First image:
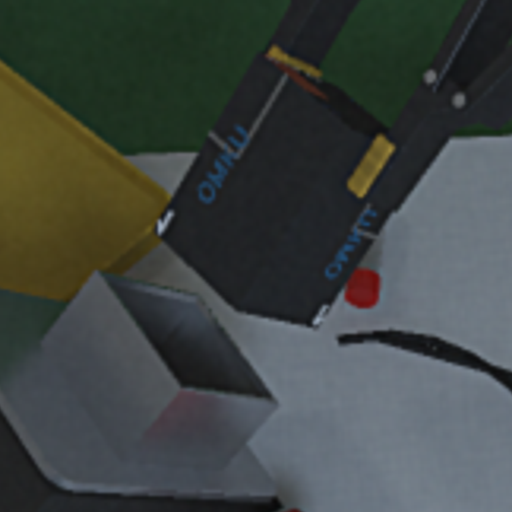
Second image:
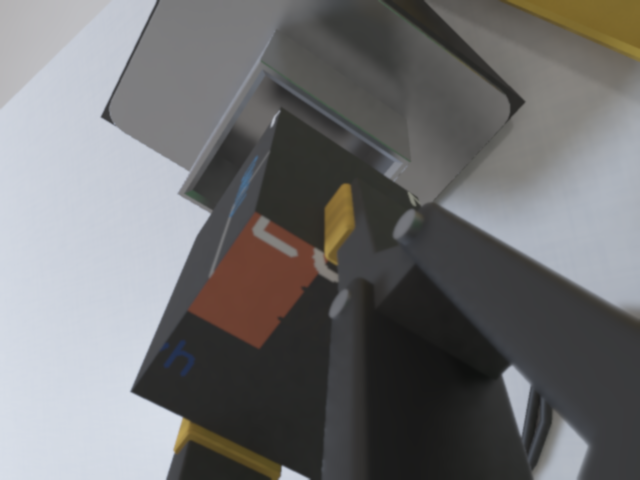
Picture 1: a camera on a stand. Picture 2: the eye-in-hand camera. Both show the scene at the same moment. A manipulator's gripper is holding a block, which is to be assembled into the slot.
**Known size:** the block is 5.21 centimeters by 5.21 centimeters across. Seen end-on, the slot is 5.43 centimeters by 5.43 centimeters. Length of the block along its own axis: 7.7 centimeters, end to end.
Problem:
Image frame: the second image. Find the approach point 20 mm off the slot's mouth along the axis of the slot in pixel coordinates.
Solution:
(282, 206)
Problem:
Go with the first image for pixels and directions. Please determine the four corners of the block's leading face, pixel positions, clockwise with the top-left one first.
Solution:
(151, 230), (235, 253), (316, 329), (235, 312)
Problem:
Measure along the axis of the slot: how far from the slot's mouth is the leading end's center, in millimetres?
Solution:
27 mm
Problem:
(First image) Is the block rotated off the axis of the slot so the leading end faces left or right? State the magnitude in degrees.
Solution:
7 degrees right
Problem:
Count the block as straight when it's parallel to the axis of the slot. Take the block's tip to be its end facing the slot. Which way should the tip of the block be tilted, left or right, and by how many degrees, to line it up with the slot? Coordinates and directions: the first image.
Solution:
Left, 7 degrees
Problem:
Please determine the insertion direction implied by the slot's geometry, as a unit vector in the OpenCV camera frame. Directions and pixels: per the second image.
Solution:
[0.08, -0.56, 0.83]
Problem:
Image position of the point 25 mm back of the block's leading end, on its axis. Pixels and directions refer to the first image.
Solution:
(269, 226)
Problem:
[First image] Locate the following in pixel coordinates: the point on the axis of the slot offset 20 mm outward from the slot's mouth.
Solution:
(221, 300)
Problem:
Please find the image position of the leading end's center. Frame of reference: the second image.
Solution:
(305, 216)
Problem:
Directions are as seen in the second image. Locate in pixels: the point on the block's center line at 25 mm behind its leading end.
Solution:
(303, 252)
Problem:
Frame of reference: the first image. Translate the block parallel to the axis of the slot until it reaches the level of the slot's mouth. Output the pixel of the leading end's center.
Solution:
(194, 331)
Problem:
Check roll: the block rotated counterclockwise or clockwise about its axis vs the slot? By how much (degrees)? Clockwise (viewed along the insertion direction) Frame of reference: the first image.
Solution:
0 degrees
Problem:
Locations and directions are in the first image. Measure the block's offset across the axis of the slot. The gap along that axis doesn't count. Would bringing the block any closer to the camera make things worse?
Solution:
No
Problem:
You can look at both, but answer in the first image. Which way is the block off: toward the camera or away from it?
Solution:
Away from the camera, 8 mm.
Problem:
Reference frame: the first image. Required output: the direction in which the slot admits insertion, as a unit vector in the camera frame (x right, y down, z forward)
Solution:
[-0.63, 0.66, 0.41]
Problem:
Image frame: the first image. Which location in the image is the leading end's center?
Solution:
(235, 280)
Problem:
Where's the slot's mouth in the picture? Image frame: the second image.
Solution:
(289, 178)
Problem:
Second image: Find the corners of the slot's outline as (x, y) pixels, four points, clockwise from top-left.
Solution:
(264, 77), (394, 164), (310, 263), (191, 192)
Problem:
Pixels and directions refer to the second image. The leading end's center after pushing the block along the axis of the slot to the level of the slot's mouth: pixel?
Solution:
(312, 178)
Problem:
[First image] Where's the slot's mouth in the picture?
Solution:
(190, 338)
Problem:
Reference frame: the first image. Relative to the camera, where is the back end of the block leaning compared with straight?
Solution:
Away from the camera
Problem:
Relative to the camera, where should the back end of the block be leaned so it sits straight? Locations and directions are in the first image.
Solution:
Toward the camera
